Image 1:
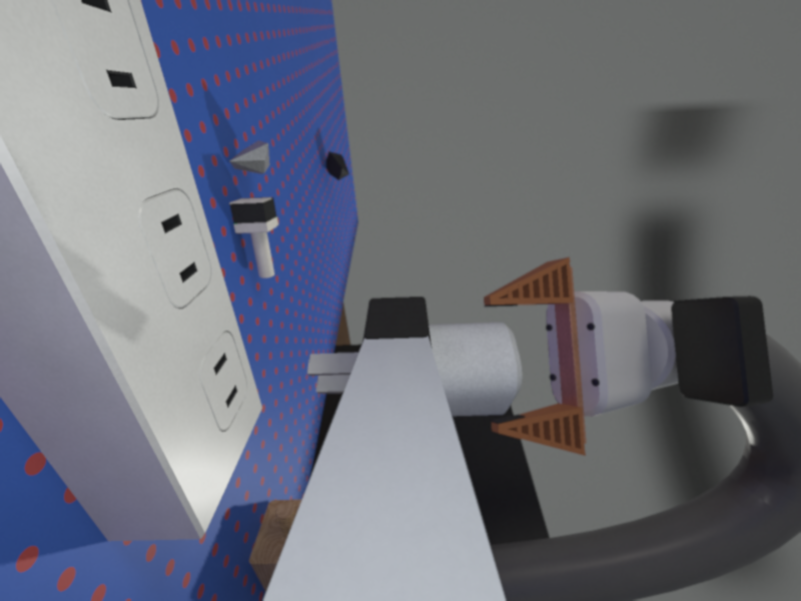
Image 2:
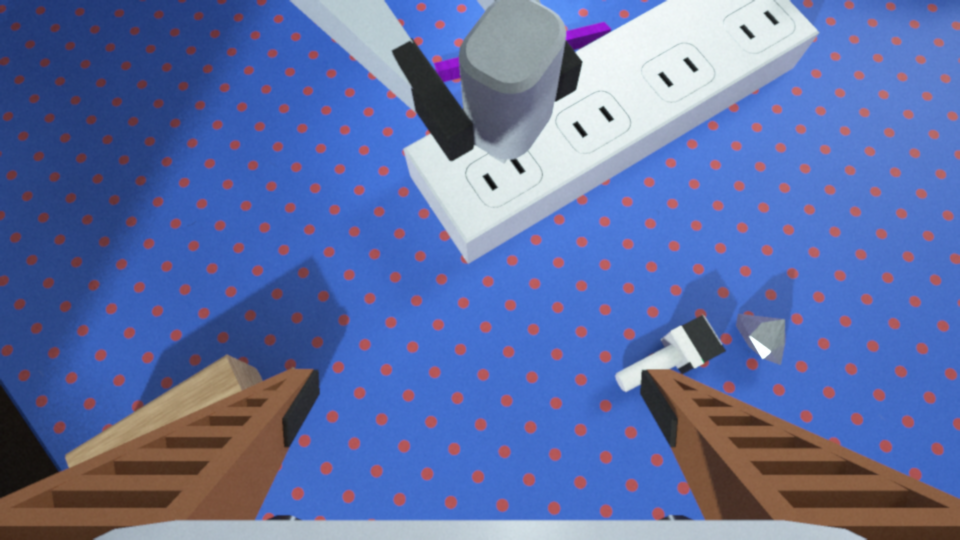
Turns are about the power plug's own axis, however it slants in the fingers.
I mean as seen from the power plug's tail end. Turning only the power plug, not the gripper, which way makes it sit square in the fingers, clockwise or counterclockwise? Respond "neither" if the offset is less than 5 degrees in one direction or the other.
Clockwise
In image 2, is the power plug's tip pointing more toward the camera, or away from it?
Away
